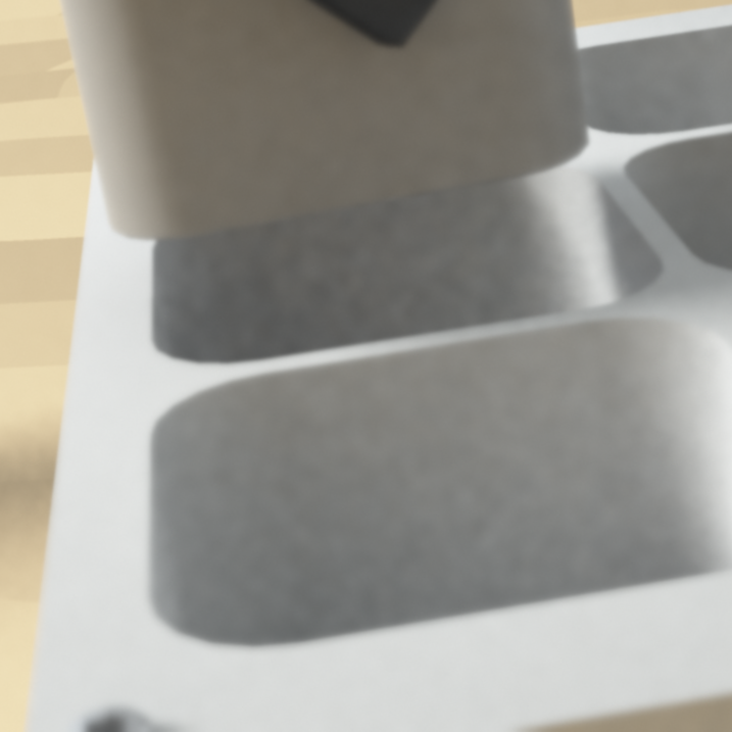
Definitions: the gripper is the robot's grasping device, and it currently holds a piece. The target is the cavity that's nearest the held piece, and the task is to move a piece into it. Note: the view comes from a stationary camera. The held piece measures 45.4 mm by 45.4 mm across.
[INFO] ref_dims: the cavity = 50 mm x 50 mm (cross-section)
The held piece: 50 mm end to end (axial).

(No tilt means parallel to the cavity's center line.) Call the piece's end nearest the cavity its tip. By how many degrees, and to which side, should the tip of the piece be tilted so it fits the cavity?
2° to the left
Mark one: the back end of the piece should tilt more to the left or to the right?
right
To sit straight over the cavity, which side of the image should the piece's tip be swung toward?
Left
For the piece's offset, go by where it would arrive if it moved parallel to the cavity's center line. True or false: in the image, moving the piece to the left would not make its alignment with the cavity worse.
False
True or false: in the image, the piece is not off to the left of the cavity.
False
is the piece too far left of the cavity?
yes
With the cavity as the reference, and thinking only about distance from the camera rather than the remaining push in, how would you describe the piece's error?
Closer to the camera than the target
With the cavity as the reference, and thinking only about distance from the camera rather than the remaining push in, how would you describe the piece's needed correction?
Further from the camera
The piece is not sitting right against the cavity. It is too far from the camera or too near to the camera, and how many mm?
Too near to the camera, by 2.2 mm.
